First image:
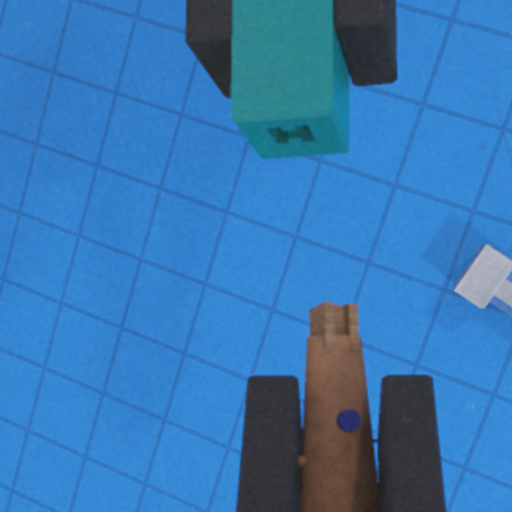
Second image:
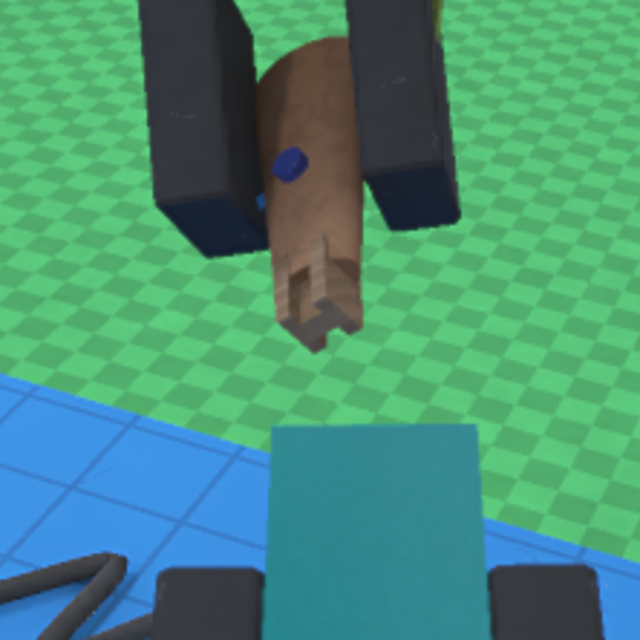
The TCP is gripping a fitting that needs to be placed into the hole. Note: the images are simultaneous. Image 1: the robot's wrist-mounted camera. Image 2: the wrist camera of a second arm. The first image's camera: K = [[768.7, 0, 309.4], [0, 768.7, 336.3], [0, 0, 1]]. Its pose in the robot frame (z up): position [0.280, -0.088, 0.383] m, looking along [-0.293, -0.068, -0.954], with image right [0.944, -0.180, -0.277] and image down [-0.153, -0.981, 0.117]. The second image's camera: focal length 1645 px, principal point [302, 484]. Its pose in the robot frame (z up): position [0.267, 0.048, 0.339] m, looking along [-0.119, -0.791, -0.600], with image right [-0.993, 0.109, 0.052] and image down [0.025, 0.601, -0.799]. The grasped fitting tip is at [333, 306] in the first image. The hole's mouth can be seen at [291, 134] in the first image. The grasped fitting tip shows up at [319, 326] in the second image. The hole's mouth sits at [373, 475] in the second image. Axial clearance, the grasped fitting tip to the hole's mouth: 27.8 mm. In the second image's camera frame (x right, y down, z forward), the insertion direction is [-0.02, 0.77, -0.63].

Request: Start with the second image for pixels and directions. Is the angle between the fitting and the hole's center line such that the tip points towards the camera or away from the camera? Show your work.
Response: Tip at [319, 326]
30 mm back along its center line: [312, 128]
If it were straight, that would be at [323, 135]
The difference has a component of 7.1 px towards the camera
At about 7.15 px/mm, that's 7.1 / 7.15 = 1.0 mm
Its tail end leans asin(1.0 / 30) = 2° that way, so its tip points away from the camera
So: Away
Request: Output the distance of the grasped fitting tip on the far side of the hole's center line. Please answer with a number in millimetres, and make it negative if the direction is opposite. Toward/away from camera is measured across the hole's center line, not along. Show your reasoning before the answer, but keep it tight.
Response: The second image: tip at [319, 326], hole at [373, 475]
The first image: tip at [333, 306], hole at [291, 134]
Let g be the gap along the axis, d the offset away from the second image's camera, and s the offset to the right in the second image
s ≈ -5.0 mm
In the second image it looks 15.0 mm out along the axis: 0.77 g - 0.64 d - 0.01 s = 15.0
In the first image it looks 29.0 mm out along the axis: 0.93 g + 0.36 d + 0.09 s = 29.0
Solving: g = 27.8 mm, d = 10.1 mm
So: 10.1
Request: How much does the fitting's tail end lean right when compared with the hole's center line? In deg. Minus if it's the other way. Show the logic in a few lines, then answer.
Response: Tip at [319, 326]
30 mm back along its center line: [312, 128]
If it were straight, that would be at [323, 135]
The difference has a component of 10.5 px left
At about 8.94 px/mm, that's 10.5 / 8.94 = 1.2 mm
Its tail end leans asin(1.2 / 30) = 2° that way, so its tip points right
So: -2
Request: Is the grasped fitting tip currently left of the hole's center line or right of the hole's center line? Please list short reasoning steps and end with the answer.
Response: Tip at [319, 326], hole at [373, 475]
Gap along the axis ≈ 27.8 mm
Pushed straight in, it lands at [315, 546]
Its miss has a component of 57.6 px left
Scale that way ≈ 11.44 px/mm
Offset = 57.6 / 11.44 = 5.0 mm
So: Left
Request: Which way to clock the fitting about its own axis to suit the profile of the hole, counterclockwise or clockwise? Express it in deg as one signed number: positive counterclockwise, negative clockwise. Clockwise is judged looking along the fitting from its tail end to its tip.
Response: 35
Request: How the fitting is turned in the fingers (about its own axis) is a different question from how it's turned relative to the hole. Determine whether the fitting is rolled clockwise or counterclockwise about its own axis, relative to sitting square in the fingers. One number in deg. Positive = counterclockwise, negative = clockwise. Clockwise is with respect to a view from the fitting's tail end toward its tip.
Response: -26
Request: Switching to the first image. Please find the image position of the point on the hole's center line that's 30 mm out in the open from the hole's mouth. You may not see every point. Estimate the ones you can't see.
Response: [291, 310]
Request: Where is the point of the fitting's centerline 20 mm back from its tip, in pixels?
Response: [337, 420]
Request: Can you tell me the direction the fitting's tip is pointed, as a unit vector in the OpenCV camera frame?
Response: [-0.03, -0.99, 0.17]
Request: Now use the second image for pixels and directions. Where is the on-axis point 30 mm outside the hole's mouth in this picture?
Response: [371, 236]
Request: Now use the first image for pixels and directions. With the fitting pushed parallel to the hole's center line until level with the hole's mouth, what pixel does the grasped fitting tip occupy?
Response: [332, 153]
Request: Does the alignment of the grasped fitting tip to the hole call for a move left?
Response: Yes
